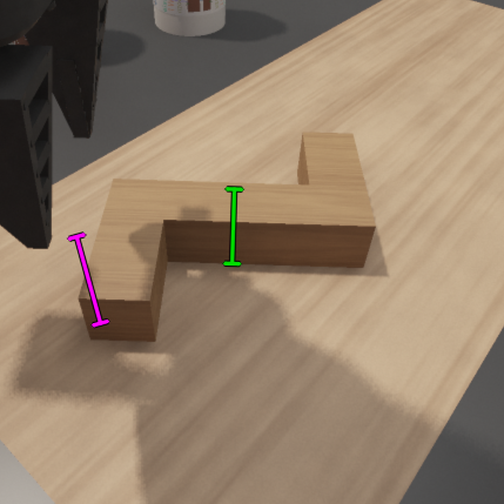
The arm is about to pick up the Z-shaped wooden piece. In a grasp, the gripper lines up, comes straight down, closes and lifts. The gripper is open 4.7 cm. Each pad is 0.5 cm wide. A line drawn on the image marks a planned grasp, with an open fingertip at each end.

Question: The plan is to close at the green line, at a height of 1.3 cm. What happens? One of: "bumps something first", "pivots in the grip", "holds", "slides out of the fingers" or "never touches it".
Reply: holds
